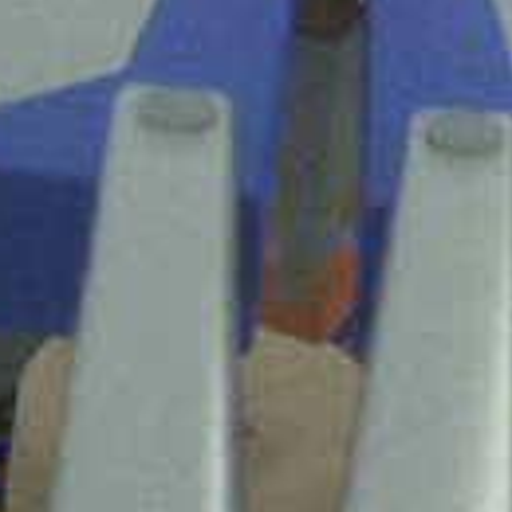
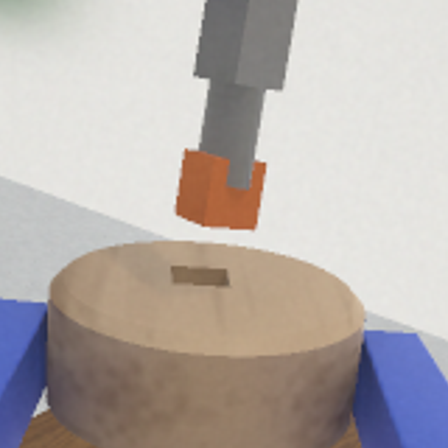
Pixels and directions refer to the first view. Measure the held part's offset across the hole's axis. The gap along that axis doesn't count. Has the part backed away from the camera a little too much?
Yes
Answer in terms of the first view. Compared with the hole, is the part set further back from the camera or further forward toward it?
Further back
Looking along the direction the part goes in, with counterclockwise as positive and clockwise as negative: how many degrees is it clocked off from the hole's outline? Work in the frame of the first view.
27°
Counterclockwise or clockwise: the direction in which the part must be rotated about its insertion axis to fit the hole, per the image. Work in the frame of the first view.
clockwise
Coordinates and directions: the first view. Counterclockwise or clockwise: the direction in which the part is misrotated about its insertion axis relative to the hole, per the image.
counterclockwise
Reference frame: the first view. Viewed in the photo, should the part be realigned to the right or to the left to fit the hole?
Left
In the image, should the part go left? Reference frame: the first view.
Yes
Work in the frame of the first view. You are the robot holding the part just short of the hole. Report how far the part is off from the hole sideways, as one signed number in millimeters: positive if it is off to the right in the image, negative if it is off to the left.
+7 mm
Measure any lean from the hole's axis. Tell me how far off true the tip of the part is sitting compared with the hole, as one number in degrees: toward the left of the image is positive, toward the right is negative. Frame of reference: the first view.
-8°
